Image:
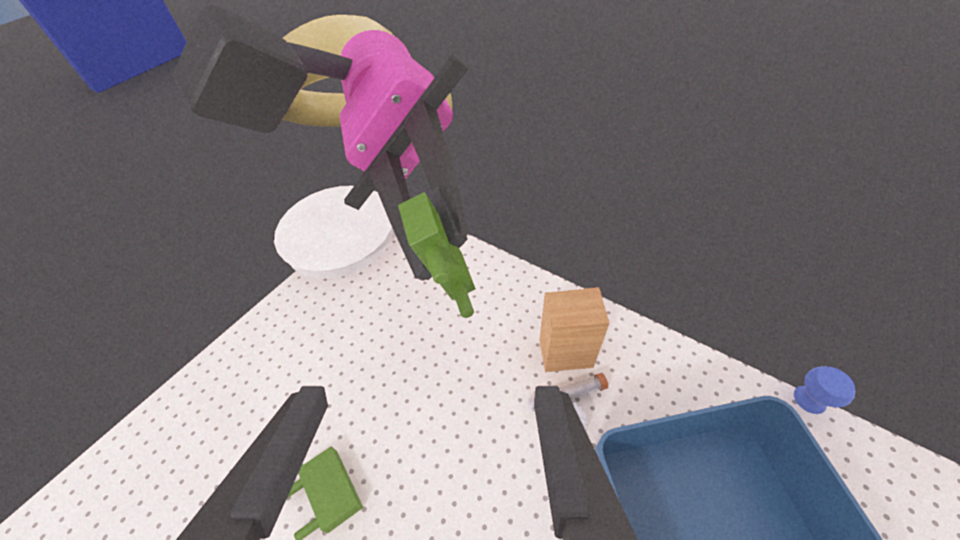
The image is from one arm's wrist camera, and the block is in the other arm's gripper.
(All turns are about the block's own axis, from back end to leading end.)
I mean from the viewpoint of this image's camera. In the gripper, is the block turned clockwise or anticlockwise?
clockwise

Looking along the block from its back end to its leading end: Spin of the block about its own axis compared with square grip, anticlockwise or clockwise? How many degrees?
26° anticlockwise
